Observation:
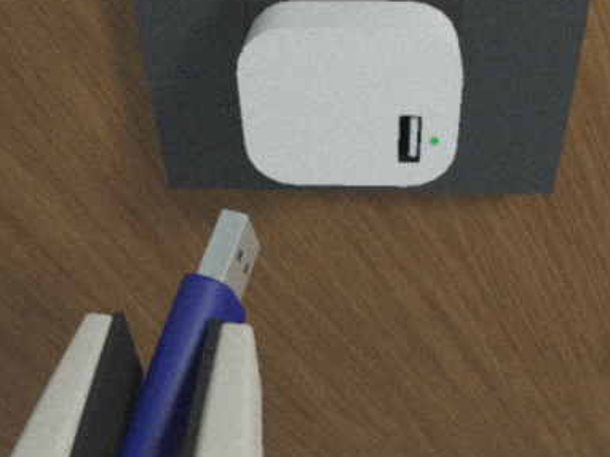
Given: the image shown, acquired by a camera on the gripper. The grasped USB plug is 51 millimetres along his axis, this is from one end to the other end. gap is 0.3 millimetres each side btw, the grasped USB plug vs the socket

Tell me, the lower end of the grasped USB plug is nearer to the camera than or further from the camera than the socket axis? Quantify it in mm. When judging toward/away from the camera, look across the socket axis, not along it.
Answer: nearer, 7.7 mm

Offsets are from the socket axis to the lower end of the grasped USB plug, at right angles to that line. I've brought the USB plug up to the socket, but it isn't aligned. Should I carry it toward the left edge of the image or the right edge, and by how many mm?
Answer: The right edge, 29.5 mm

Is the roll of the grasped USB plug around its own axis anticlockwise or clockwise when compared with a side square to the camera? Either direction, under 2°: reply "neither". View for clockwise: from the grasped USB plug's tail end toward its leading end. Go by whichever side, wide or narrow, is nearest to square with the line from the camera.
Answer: anticlockwise

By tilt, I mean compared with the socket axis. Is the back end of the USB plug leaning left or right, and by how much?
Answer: Left, 12°

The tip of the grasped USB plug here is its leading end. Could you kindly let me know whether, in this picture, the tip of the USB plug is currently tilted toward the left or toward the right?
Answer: The tip is tilted toward the right.

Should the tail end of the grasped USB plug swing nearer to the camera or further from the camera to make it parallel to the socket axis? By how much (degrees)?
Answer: nearer, 24°

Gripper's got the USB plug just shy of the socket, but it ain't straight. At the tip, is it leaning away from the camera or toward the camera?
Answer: Toward

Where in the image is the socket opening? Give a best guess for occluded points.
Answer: x=409, y=139

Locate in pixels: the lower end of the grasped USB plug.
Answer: x=242, y=227

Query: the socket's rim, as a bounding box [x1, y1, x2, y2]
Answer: [397, 115, 422, 163]

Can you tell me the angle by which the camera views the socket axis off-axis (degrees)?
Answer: 35°

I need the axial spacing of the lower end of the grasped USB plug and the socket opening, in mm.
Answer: 41.2 mm

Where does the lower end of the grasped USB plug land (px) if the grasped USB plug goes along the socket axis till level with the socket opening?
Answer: x=275, y=95

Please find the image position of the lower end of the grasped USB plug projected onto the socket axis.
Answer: x=414, y=276

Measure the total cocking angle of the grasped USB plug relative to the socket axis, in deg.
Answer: 27°
